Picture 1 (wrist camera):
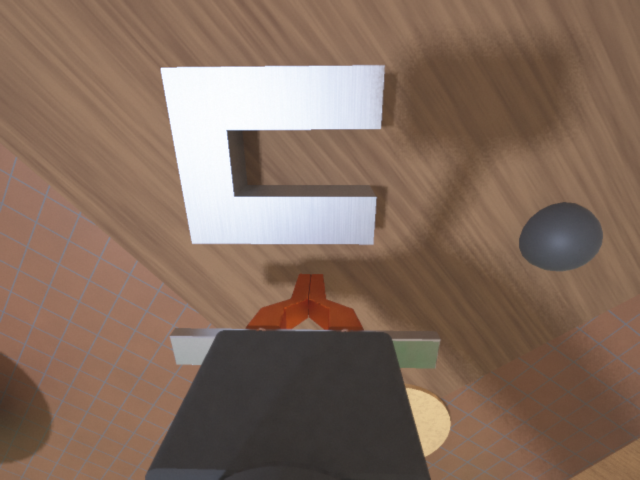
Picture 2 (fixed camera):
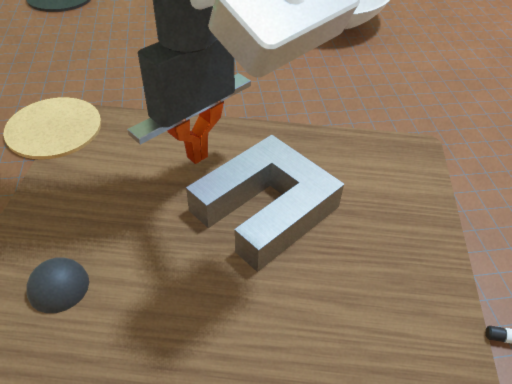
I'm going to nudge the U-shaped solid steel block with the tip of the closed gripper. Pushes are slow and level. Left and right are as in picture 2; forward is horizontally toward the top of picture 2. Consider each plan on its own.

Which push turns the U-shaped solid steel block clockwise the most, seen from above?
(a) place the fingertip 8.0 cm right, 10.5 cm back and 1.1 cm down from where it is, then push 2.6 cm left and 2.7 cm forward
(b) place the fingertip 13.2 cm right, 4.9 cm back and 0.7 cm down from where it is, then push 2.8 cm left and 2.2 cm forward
(a)
